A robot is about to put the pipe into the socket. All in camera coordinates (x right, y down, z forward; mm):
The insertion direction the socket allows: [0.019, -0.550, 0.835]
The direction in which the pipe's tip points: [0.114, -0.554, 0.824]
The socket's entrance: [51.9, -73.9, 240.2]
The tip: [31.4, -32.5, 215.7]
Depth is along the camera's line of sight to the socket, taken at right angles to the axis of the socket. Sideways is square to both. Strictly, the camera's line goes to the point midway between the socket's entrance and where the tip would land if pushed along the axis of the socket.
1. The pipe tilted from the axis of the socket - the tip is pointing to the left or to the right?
right

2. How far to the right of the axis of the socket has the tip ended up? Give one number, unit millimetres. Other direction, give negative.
-26.7

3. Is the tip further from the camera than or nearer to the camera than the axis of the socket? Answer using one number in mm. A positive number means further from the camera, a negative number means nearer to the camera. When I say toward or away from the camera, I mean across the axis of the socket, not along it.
11.0
